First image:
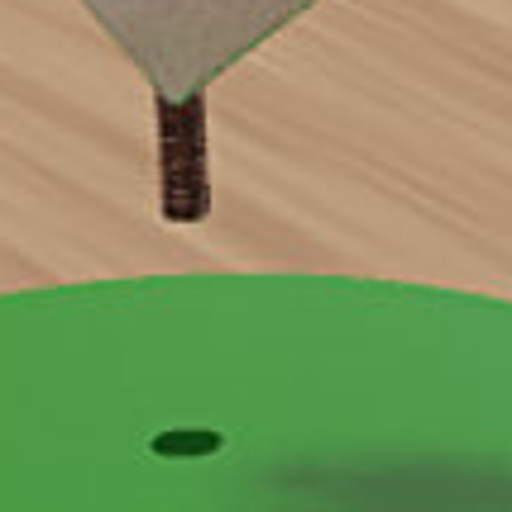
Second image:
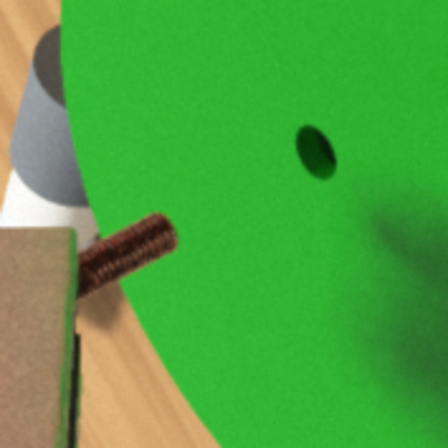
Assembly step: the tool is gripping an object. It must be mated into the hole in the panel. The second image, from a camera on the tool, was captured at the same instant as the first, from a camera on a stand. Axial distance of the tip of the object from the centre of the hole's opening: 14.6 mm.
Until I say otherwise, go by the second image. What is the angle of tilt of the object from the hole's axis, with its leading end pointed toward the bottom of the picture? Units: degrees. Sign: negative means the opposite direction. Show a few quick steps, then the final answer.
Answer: Leading end at (165, 231)
10 mm back along its center line: (46, 293)
If it were straight, that would be at (47, 292)
The difference has a component of 0.1 px toward the bottom of the picture
At about 15.52 px/mm, that's 0.1 / 15.52 = 0.0 mm
Its rear end leans asin(0.0 / 10) = 0° that way
So: 0
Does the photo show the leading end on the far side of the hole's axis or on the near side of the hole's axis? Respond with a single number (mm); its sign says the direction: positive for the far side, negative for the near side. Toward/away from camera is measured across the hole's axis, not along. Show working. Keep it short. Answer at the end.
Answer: The second image: leading end at (165, 231), hole at (315, 152)
The first image: leading end at (185, 215), hole at (186, 442)
Let g be the gap along the axis, d the offset away from the second image's camera, and s the offset downward in the second image
s ≈ 0.0 mm
In the second image it looks 11.4 mm out along the axis: 0.81 g + 0.59 d = 11.4
In the first image it looks 0.5 mm across the axis (right is positive): -0.92 d + 0.39 s = 0.5
Solving: g = 14.5 mm, d = -0.5 mm
So: -0.5
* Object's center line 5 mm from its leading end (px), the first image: (181, 135)
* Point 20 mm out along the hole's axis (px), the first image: (172, 130)
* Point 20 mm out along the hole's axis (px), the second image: (99, 266)
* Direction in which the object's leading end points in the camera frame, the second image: [0.76, -0.40, 0.52]
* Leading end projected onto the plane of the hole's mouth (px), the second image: (319, 150)
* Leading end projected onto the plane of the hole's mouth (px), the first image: (195, 440)
